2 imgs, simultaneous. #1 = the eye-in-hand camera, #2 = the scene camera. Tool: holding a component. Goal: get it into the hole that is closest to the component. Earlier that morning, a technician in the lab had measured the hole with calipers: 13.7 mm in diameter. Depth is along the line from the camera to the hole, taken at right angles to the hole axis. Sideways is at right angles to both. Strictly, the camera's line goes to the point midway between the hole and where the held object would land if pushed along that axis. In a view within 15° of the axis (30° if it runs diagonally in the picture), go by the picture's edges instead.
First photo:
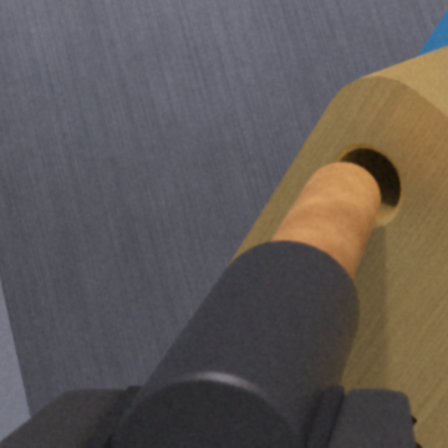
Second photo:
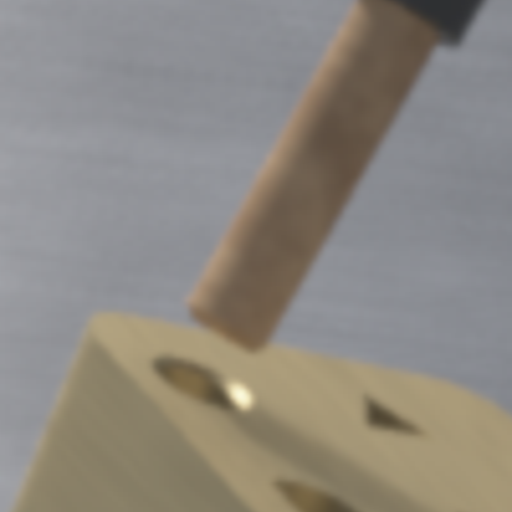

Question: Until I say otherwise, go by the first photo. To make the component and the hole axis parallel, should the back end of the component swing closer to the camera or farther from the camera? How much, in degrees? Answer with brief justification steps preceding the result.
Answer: Tip at (343, 196)
50 mm back along its center line: (289, 304)
If it were straight, that would be at (163, 298)
The difference has a component of 91.6 px closer to the camera
At about 6.01 px/mm, that's 91.6 / 6.01 = 15.2 mm
Its back end leans asin(15.2 / 50) = 18° that way, so its tip points farther from the camera
So: farther, 18°

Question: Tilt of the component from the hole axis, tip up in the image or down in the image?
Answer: up
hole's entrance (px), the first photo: (364, 186)
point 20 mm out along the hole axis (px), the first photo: (307, 218)
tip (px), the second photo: (221, 335)
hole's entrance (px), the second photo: (201, 383)
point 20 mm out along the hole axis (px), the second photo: (254, 260)
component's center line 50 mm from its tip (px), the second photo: (395, 25)
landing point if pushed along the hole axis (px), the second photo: (200, 382)
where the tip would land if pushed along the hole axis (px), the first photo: (364, 185)

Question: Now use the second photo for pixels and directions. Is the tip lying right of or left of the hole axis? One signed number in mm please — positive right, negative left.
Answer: -0.1
